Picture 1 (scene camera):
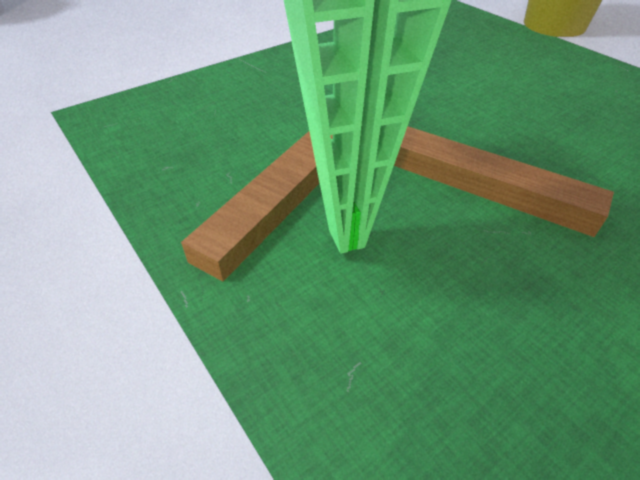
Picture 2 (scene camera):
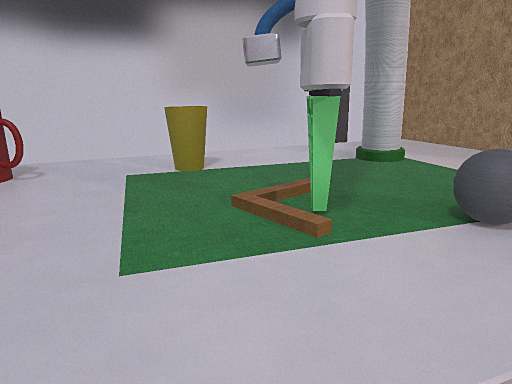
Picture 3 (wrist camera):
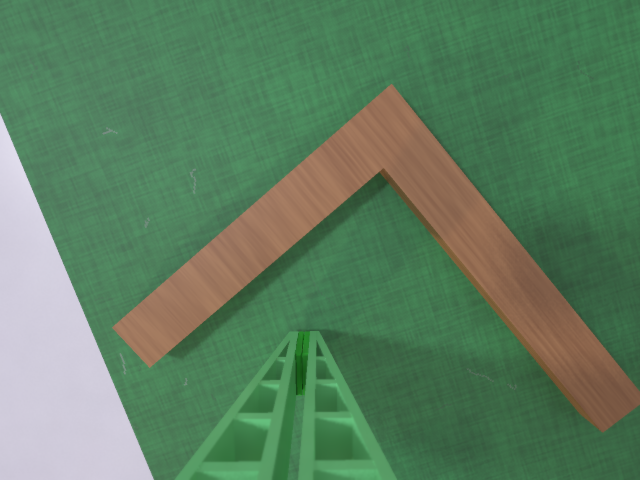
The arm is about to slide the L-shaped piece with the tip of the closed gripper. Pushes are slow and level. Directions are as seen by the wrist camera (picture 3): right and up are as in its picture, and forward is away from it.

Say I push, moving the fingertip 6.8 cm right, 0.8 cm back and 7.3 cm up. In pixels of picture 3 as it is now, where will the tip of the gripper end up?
(494, 152)

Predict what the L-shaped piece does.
It slides along with almost no turn.

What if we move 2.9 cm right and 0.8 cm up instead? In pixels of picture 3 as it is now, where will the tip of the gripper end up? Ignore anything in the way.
(382, 327)

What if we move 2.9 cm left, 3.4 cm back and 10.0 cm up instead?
(202, 39)

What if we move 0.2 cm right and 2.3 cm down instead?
(309, 411)
